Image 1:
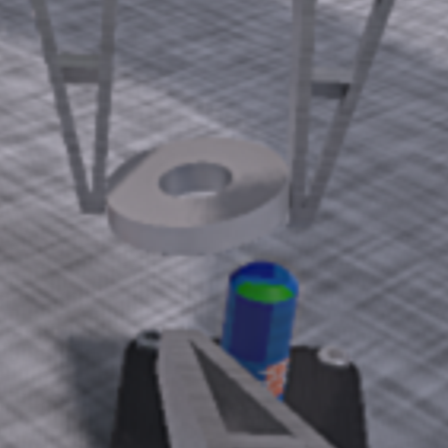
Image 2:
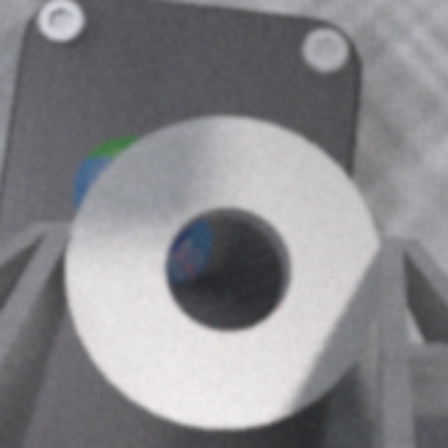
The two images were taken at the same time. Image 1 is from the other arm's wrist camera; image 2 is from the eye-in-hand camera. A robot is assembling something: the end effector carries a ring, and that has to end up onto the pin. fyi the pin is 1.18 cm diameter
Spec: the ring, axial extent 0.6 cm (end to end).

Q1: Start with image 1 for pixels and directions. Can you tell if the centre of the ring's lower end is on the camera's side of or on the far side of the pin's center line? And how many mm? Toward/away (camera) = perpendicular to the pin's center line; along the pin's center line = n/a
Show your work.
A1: Image 1: bottom at (198, 209), pin at (264, 274)
Image 2: bottom at (223, 276), pin at (126, 186)
Let g be the gap along the axis, d the offset away from image 1's camera, and s the offset to the right in image 1
s ≈ -12.3 mm
In image 1 it looks 9.4 mm out along the axis: 0.86 g + 0.52 d + 0.02 s = 9.4
In image 2 it looks -13.1 mm out along the axis: 0.25 g - 0.68 d + 0.69 s = -13.1
Solving: g = 5.8 mm, d = 8.9 mm
=> Far side, 8.9 mm

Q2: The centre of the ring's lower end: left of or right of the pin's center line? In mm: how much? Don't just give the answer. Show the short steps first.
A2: Bottom at (198, 209), pin at (264, 274)
Gap along the axis ≈ 5.9 mm
Pushed straight on, it lands at (195, 239)
Its miss has a component of 73.4 px left
Scale that way ≈ 5.94 px/mm
Offset = 73.4 / 5.94 = 12.4 mm
=> Left, 12.4 mm
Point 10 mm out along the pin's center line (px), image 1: (272, 221)
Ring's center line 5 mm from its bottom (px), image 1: (195, 183)
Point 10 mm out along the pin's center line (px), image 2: (111, 166)
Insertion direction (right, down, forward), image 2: [-0.11, 0.18, 0.98]
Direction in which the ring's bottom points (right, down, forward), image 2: [-0.29, 0.17, 0.94]
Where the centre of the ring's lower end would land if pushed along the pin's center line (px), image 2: (227, 284)

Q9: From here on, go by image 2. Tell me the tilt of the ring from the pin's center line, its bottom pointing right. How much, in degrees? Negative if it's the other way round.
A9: -11

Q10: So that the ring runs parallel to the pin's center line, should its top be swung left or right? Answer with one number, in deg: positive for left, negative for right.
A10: 11

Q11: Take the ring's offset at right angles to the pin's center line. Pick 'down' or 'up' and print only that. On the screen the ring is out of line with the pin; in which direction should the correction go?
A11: up
